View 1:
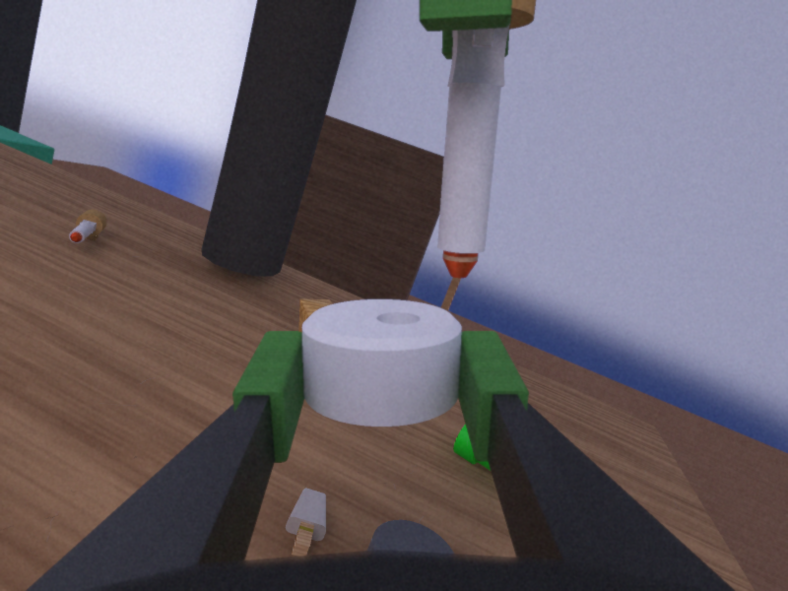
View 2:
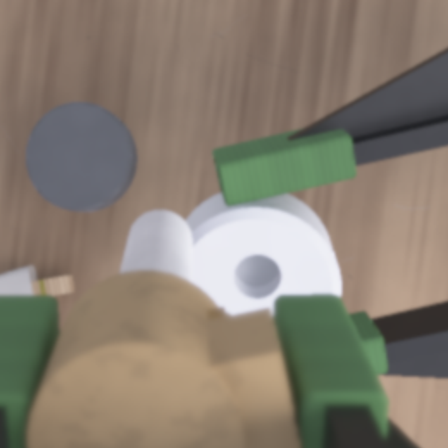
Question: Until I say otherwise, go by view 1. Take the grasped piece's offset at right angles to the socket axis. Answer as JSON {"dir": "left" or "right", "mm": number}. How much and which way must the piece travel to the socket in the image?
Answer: {"dir": "left", "mm": 12}
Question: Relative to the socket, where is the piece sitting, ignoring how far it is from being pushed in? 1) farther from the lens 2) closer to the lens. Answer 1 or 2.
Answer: 1
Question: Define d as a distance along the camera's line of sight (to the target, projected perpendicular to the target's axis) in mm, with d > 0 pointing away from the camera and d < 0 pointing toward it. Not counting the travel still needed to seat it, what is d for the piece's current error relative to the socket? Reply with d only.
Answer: 16
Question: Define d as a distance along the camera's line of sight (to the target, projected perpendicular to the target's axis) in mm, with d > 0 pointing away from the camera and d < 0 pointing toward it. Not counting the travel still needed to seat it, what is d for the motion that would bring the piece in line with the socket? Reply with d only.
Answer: -16
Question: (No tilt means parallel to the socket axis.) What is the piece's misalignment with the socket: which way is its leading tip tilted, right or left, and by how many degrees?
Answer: Left, 2 degrees
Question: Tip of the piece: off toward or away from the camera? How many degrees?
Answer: Away, 3°
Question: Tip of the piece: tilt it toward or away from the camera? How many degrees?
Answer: Toward, 3°
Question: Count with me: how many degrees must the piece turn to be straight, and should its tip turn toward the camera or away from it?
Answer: 3 degrees, toward the camera.
